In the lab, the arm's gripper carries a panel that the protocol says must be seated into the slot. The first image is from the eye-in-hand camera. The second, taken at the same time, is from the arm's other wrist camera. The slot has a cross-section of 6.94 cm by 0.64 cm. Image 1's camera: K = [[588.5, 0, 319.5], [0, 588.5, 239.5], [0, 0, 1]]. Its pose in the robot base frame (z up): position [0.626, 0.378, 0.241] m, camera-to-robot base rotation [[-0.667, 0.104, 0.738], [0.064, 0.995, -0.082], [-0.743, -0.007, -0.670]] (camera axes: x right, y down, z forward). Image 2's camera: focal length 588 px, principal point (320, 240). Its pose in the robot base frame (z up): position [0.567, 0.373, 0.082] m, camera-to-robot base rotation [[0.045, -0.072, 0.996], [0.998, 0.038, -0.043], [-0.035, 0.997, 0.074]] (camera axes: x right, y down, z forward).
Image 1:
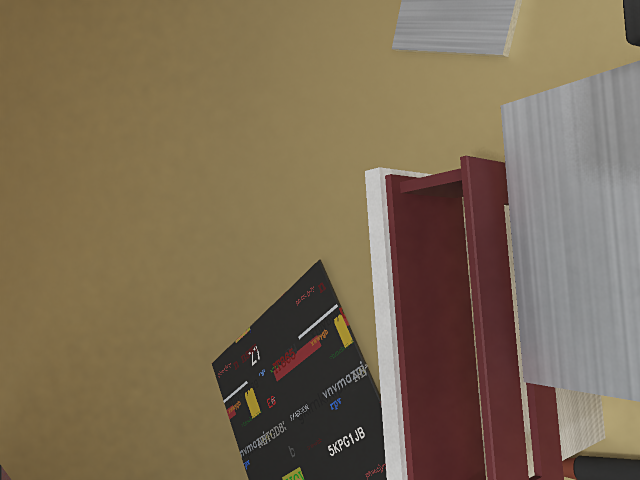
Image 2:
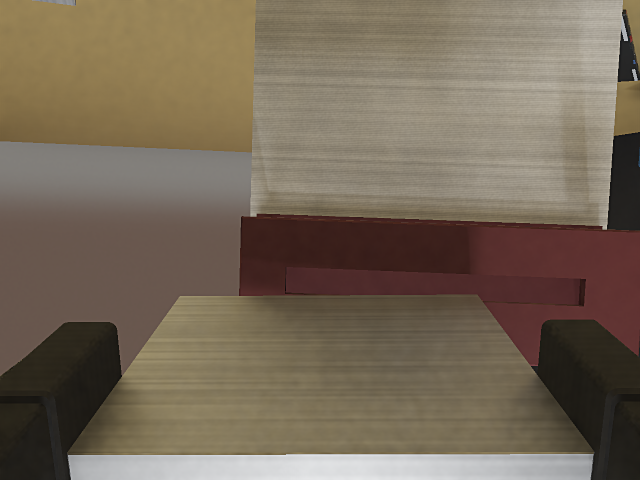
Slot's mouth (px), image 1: (523, 339)
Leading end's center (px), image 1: (517, 242)
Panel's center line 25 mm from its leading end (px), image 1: (614, 235)
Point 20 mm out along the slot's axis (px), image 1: (603, 341)
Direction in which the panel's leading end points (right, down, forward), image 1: [-0.53, 0.06, 0.84]
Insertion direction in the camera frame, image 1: [-0.67, 0.10, 0.74]
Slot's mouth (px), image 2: (433, 286)
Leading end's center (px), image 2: (328, 304)
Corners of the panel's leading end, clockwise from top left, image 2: (180, 295), (477, 294), (475, 313), (181, 315)
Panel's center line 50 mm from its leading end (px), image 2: (328, 424)
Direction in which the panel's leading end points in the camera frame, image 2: [0.01, -0.24, 0.97]
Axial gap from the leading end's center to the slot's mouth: 4 mm
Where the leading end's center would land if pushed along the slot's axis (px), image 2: (328, 302)
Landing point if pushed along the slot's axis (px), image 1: (504, 243)
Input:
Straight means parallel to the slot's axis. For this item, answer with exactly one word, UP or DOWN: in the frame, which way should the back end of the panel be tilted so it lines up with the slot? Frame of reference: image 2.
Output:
UP
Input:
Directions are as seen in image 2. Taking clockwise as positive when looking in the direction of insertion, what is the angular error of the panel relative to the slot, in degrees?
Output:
-2°
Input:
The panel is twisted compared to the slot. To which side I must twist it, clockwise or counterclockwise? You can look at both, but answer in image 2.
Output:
Clockwise
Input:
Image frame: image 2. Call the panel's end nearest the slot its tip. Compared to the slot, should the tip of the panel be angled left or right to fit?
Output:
Right.
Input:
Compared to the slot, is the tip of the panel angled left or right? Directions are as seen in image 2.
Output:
Left.
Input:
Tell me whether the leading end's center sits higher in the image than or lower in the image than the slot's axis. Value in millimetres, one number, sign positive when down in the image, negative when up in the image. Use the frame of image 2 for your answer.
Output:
+4
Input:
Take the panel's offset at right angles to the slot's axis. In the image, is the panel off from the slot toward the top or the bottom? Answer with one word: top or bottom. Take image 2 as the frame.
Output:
bottom
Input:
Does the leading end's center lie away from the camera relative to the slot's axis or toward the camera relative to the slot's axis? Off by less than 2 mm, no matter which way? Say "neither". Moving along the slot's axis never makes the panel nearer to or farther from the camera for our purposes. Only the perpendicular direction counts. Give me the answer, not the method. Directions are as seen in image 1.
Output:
Toward
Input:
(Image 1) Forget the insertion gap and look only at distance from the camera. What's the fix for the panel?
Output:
Move it away from the camera.
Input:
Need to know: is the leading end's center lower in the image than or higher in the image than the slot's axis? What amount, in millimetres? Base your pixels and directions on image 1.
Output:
Higher, 24 mm
